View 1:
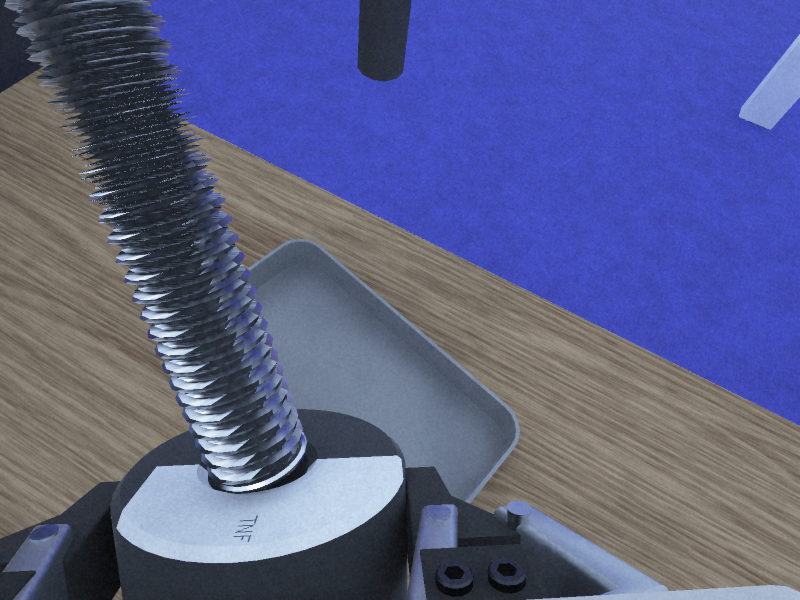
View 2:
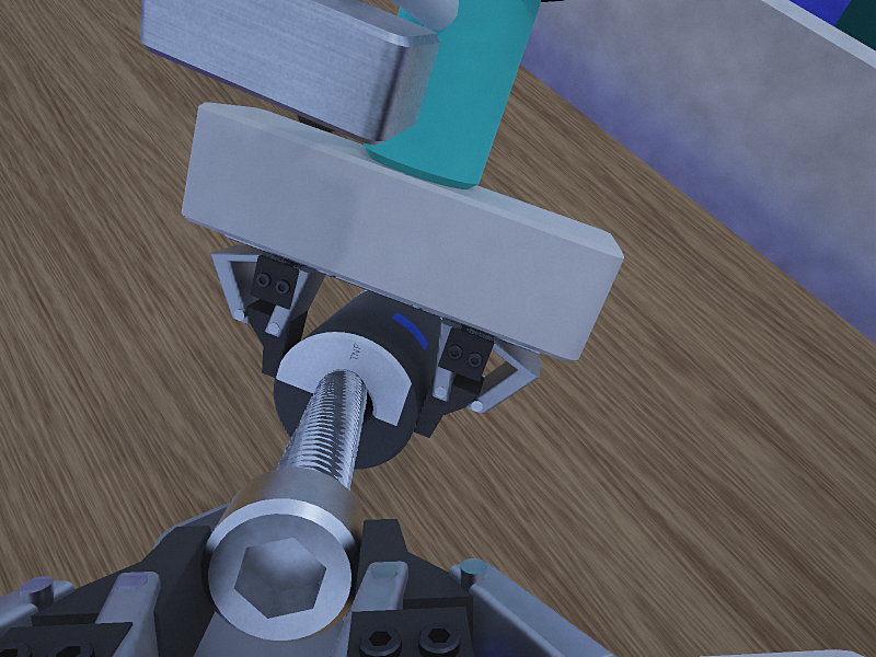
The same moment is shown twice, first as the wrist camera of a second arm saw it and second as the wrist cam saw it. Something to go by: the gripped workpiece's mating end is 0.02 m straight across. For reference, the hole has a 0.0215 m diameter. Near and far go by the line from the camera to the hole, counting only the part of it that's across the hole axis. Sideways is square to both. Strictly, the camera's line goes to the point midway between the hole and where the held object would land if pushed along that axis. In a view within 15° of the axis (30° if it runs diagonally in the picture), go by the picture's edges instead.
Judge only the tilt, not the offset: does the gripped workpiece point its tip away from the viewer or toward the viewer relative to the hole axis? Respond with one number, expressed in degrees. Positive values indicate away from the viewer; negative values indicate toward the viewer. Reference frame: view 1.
8
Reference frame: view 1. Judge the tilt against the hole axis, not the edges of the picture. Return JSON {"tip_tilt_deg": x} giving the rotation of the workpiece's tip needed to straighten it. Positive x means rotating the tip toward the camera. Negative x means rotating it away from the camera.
{"tip_tilt_deg": 8}
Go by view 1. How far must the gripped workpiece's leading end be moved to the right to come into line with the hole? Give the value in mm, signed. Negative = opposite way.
-0.4
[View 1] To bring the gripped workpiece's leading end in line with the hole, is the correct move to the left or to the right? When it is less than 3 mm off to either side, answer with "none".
none
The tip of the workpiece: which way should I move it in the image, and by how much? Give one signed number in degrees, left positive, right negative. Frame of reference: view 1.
13°
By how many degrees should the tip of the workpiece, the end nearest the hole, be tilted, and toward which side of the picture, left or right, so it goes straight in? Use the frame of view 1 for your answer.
13° to the left
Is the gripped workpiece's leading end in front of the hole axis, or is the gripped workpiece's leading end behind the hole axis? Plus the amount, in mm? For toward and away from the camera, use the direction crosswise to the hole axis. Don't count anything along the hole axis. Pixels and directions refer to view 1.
8.3 mm in front
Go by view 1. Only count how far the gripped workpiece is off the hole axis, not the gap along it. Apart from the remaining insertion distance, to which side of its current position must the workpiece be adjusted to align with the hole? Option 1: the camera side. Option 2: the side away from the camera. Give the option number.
2
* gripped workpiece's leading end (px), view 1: [261, 460]
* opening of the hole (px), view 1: [258, 460]
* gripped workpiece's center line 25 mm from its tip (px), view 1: [220, 354]
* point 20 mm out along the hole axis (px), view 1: [252, 373]
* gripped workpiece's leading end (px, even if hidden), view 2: [342, 392]
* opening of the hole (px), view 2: [346, 407]
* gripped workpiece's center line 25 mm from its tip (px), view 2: [334, 414]
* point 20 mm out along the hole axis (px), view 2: [328, 430]
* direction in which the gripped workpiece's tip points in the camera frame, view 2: [-0.06, -0.19, 0.98]
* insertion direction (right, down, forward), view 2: [0.18, -0.31, 0.93]
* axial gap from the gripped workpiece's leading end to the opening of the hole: 4.2 mm
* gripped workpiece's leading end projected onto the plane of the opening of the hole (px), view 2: [345, 388]
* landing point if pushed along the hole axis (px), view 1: [262, 479]
